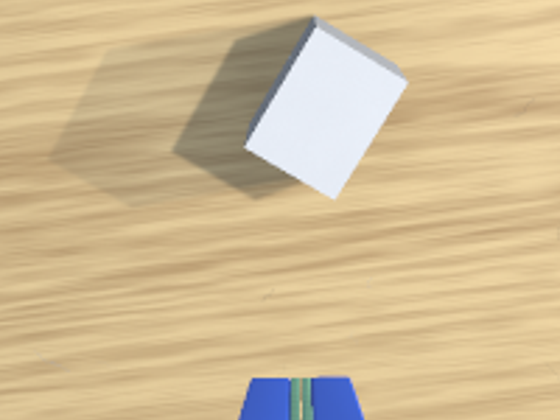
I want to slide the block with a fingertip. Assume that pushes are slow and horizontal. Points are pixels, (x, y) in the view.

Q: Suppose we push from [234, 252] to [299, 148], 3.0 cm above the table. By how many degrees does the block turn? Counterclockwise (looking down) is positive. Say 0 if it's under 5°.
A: 0
